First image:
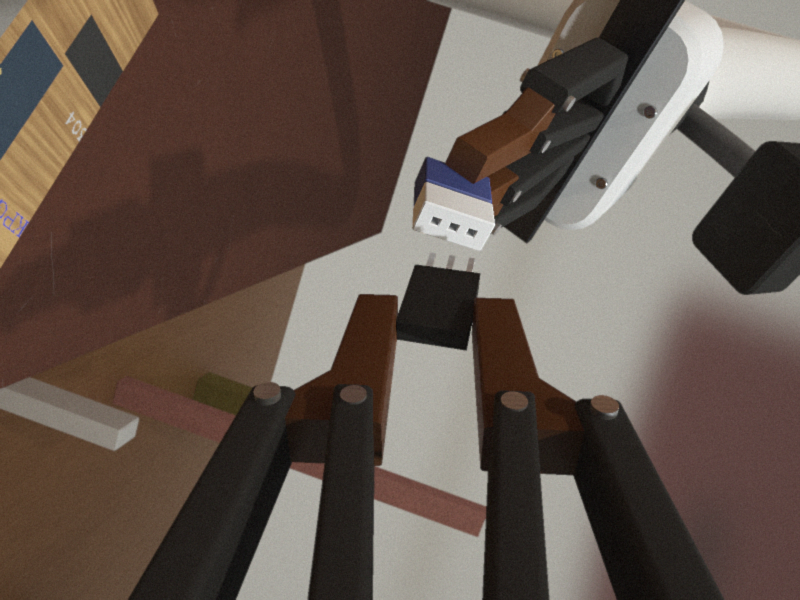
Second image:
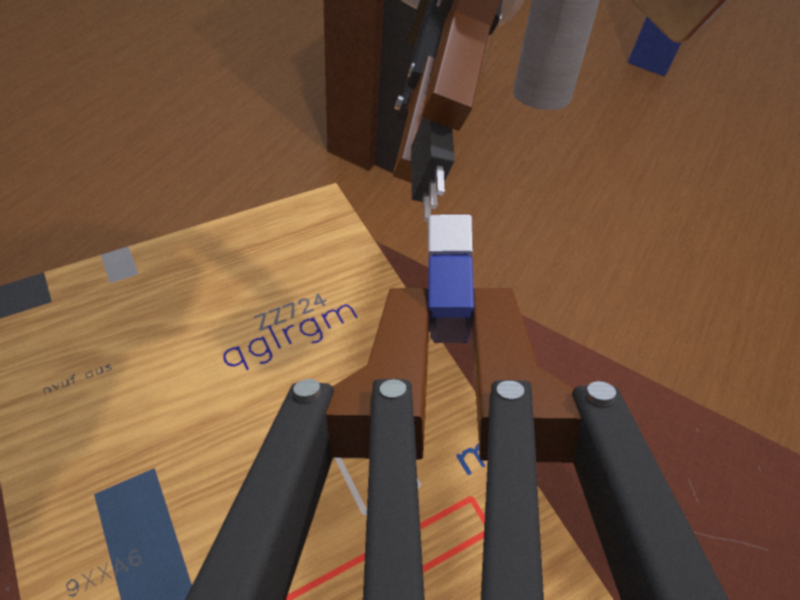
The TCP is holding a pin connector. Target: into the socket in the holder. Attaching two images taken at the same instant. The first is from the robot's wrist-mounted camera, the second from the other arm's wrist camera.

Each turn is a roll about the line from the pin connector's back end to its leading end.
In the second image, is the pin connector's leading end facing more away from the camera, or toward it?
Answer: Toward
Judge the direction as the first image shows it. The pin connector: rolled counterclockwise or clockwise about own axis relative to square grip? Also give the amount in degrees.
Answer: Clockwise, 1°
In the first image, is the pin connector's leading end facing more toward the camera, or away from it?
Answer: Away
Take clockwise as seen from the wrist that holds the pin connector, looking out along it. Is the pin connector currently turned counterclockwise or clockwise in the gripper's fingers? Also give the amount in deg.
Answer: Clockwise, 1°
